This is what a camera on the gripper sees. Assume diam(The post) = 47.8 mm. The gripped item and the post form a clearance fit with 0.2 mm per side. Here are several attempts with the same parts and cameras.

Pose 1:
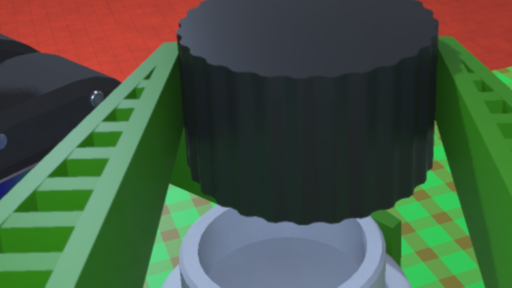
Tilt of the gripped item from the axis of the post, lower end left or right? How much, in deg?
0 degrees

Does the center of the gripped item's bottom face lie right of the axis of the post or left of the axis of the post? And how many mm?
7 mm right

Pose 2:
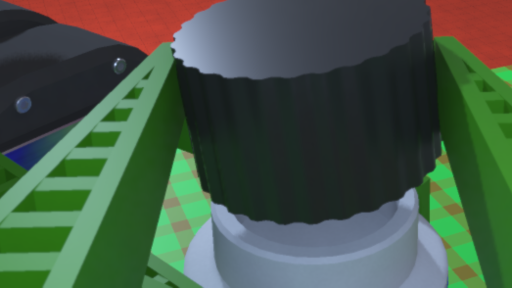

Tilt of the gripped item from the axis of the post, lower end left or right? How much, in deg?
7 degrees right

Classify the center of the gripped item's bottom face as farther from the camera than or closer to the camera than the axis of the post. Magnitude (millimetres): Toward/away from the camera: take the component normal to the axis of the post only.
3 mm closer

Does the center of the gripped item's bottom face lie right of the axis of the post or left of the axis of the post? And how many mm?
1 mm right

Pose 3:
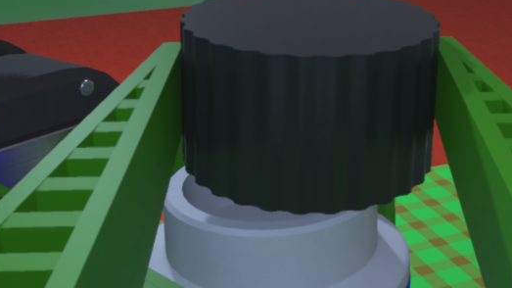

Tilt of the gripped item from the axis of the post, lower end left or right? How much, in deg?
2 degrees left

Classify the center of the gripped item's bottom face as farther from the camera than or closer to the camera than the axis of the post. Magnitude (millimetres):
3 mm closer

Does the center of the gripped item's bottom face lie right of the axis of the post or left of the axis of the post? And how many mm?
8 mm right

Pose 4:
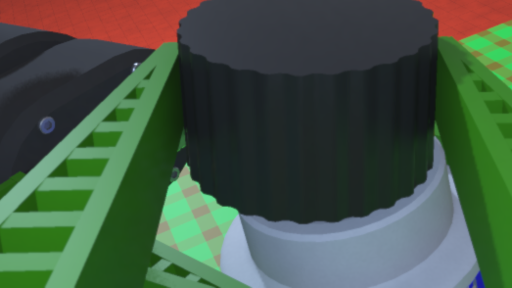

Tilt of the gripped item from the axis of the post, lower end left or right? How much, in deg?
11 degrees left

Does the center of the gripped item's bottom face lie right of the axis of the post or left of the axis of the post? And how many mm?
5 mm left

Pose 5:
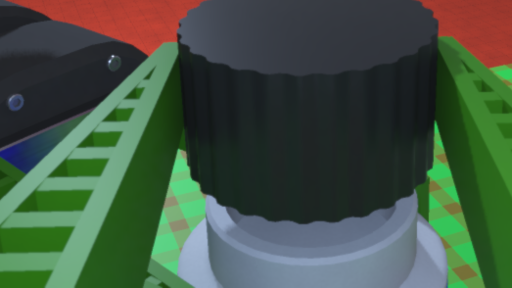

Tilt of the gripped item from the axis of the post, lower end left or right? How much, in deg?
0 degrees

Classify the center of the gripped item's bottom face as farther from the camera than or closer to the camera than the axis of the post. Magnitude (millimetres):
0 mm

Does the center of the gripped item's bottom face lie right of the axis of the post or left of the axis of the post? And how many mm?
0 mm

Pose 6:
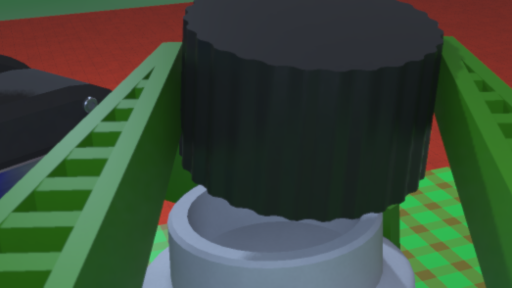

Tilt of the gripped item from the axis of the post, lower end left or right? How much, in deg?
5 degrees left

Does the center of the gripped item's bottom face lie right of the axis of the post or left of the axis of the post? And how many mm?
6 mm right

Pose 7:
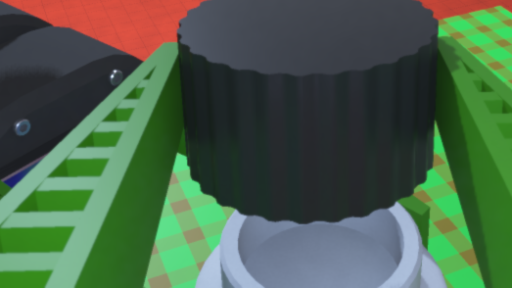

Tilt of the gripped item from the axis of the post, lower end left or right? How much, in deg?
1 degree right

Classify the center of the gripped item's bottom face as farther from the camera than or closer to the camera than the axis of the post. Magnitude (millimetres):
0 mm

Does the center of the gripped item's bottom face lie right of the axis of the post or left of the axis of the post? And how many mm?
2 mm left

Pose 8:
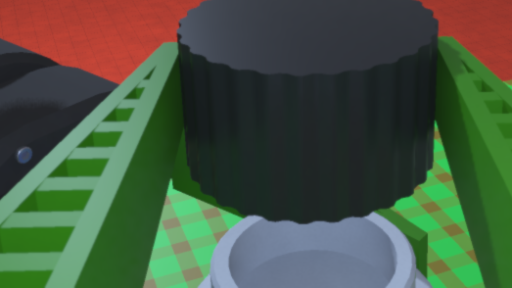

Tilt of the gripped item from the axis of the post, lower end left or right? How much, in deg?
0 degrees

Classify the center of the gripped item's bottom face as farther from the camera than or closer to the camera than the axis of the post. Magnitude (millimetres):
0 mm

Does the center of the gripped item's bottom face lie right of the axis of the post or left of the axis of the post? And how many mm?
0 mm
